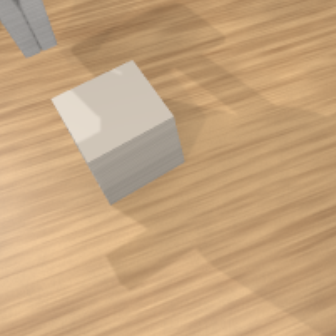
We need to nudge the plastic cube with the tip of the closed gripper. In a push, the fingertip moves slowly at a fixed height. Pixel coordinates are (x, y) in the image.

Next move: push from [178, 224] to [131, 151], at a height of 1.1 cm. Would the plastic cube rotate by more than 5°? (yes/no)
no
